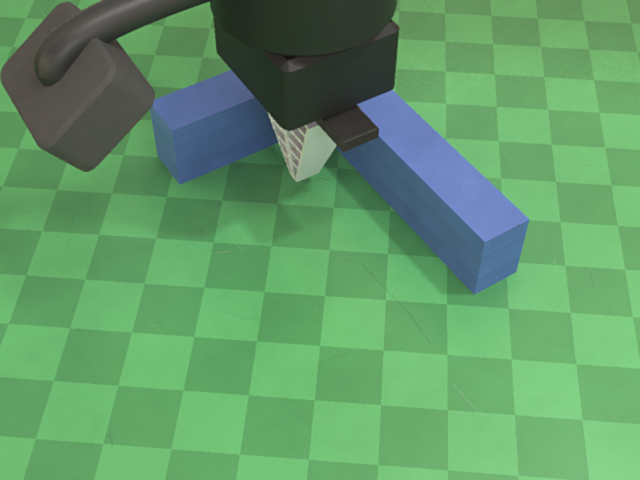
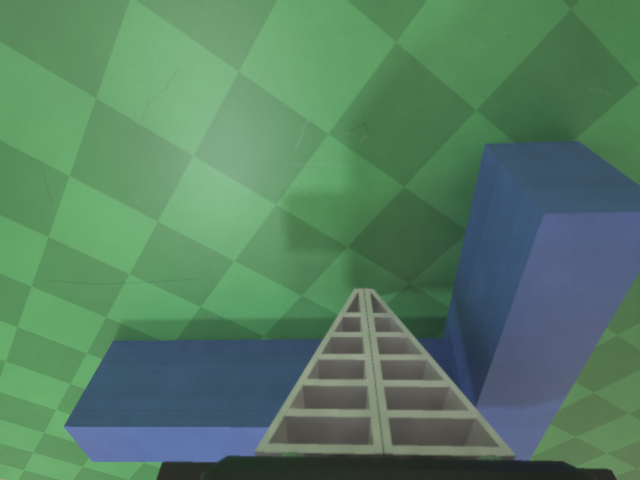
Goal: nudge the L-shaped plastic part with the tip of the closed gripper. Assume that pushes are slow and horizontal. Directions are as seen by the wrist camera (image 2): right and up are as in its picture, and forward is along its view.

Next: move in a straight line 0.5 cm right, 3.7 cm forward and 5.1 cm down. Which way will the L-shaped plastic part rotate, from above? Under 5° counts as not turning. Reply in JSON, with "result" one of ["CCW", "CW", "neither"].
{"result": "neither"}

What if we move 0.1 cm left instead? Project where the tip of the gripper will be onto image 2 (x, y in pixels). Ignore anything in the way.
[359, 302]
